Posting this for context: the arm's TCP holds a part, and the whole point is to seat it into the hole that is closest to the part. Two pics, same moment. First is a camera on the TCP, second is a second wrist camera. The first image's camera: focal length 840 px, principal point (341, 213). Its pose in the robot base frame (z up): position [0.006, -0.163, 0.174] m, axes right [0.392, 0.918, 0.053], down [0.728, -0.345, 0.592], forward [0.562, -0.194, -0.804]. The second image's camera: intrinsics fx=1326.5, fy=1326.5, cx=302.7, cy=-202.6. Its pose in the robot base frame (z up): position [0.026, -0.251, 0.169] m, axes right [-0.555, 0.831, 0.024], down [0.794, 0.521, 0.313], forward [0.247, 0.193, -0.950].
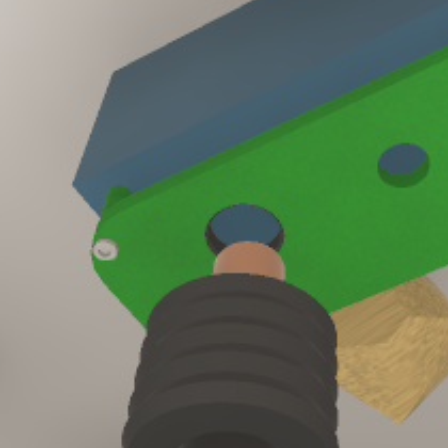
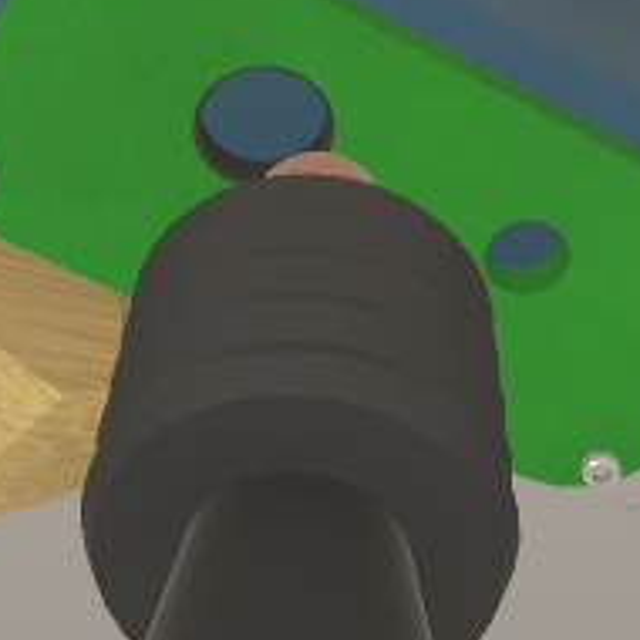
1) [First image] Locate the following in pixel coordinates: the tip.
(249, 266)
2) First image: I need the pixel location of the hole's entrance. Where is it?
(244, 236)
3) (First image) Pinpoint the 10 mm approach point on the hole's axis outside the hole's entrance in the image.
(242, 271)
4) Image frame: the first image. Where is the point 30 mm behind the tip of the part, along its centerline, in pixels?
(234, 414)
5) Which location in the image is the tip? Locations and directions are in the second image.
(319, 204)
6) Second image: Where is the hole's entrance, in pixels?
(263, 128)
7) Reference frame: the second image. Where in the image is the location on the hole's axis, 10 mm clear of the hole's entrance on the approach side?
(263, 186)
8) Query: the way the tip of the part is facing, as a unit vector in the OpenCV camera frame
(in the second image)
[0.05, -0.31, 0.95]
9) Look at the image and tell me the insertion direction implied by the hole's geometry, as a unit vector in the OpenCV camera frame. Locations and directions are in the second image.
[-0.02, -0.31, 0.95]
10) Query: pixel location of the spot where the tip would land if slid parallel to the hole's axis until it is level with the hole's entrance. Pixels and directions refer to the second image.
(313, 117)
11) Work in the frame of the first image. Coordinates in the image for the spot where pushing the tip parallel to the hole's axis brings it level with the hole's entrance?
(252, 214)
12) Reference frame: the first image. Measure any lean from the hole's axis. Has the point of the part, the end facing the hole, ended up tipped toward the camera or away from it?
Toward the camera
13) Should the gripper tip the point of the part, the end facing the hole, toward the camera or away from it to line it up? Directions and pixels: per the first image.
Away from it
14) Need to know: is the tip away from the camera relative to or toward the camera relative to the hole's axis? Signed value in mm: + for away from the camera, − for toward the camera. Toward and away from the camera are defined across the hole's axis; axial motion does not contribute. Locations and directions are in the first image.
-5
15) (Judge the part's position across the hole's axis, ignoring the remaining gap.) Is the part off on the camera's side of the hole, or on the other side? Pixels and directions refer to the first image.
the camera's side
